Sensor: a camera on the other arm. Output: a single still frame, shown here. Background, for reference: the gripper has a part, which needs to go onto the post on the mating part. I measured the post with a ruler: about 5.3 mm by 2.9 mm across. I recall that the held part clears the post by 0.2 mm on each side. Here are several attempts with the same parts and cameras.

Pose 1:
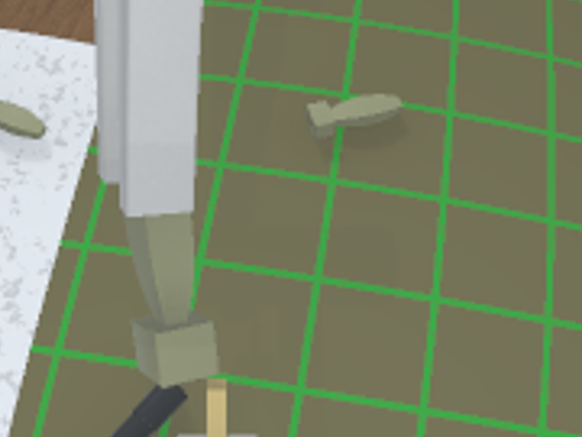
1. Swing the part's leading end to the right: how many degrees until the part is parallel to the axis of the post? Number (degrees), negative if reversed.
-7

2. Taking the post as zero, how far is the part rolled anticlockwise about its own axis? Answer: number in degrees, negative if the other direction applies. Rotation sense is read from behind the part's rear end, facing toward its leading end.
23

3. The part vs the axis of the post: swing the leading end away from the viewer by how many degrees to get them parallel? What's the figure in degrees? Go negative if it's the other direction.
1

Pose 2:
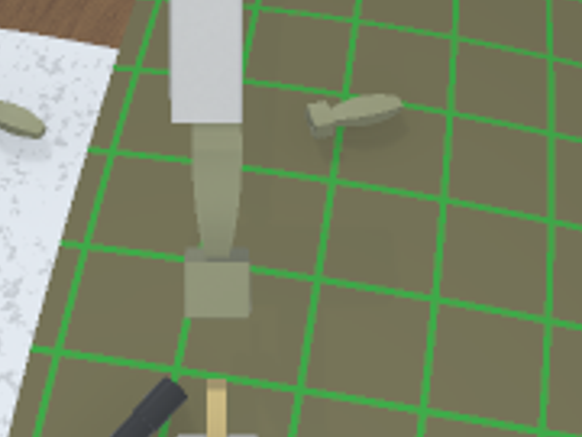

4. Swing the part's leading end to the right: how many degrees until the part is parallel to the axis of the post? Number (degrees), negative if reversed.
0

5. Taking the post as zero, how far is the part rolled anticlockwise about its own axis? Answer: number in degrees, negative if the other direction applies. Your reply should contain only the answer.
0

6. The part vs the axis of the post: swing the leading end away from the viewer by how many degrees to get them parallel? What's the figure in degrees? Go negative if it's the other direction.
0

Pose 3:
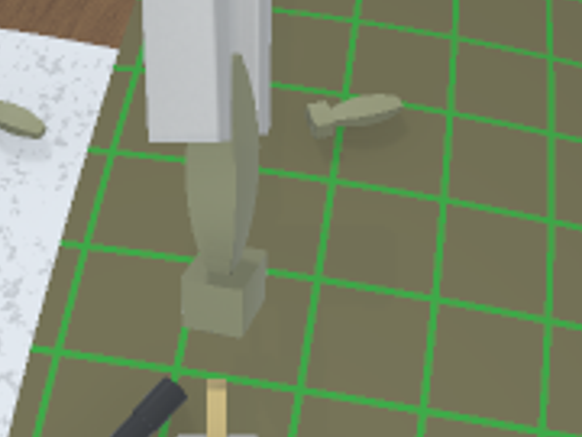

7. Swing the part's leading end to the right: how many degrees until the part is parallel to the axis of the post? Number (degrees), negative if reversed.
-1

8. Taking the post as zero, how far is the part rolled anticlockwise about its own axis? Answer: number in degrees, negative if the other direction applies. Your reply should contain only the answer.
-20

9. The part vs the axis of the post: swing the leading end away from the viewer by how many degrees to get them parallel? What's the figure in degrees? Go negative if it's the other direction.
-19

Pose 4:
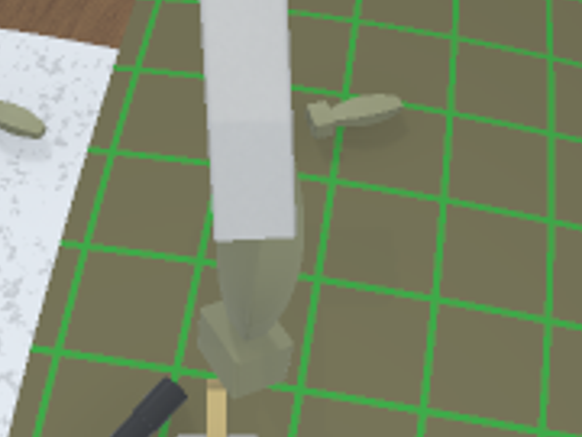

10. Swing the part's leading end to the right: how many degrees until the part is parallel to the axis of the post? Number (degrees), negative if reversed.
5

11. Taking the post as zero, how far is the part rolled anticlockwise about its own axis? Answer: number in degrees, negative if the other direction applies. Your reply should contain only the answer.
29

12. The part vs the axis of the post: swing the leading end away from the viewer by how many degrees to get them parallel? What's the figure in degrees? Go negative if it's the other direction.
-32

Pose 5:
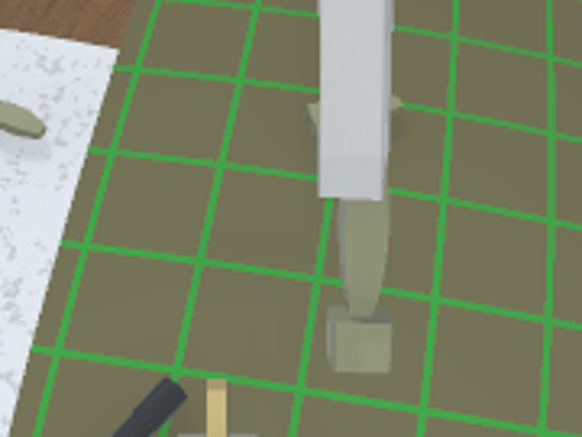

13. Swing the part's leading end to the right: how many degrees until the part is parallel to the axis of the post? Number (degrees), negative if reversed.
0

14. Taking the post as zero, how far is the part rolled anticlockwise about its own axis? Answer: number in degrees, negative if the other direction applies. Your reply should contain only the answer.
-2

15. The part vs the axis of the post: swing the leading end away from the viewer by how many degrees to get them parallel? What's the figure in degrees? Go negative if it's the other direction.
1

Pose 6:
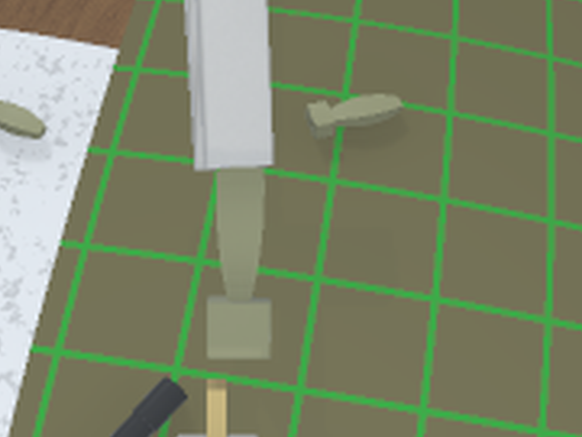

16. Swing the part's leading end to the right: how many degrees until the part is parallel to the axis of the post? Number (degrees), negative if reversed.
0

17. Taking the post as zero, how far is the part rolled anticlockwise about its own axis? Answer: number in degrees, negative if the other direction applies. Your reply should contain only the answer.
-2

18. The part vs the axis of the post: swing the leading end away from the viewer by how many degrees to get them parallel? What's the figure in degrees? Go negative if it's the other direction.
9

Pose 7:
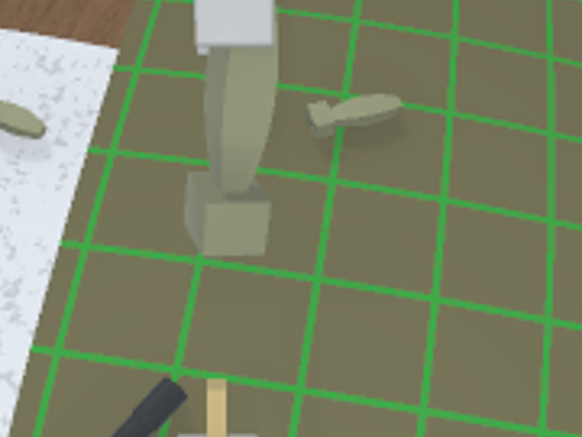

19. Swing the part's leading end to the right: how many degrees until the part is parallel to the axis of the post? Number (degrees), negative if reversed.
5

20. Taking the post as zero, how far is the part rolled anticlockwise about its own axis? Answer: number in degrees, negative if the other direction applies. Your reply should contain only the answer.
15

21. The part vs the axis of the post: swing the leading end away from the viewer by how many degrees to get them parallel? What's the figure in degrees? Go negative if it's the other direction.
-15

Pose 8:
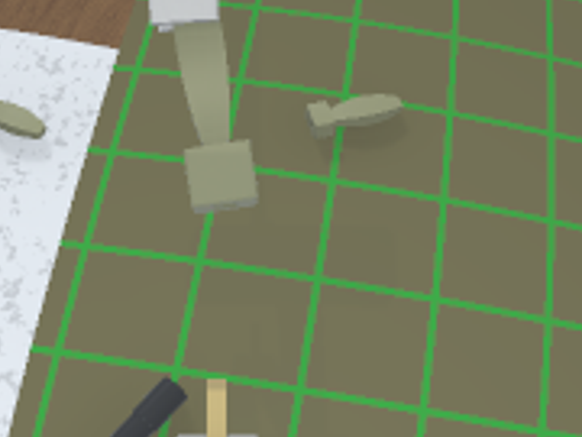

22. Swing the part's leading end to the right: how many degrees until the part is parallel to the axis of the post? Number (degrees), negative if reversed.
-9

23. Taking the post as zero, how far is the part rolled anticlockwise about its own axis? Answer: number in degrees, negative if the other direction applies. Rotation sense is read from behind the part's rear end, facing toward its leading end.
0

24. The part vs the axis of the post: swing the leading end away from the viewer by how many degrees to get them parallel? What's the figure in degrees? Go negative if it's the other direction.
14
